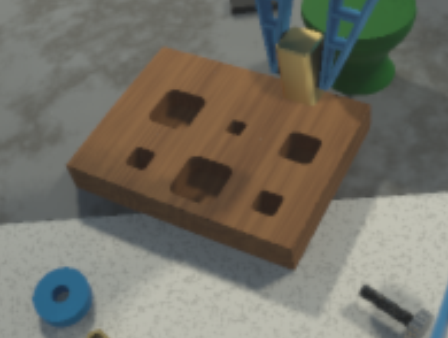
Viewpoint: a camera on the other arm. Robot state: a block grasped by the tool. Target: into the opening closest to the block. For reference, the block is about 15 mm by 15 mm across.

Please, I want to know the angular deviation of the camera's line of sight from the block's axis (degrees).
46

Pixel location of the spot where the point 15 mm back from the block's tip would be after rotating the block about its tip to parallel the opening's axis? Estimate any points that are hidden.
[304, 64]

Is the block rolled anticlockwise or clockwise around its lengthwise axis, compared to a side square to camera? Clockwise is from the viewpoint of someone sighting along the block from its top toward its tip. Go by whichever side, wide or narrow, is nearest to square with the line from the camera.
Clockwise

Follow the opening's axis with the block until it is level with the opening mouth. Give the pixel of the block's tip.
[310, 148]

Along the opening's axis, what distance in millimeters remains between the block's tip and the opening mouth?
35.5 mm

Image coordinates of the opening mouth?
[300, 147]

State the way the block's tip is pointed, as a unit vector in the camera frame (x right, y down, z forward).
[0.03, 0.60, 0.80]

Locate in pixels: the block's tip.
[306, 91]

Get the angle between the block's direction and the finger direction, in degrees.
19

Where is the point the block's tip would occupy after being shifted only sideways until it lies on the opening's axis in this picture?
[295, 91]

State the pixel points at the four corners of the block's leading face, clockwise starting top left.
[299, 77], [328, 85], [313, 106], [284, 98]

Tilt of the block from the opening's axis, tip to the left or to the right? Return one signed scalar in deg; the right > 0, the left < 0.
3
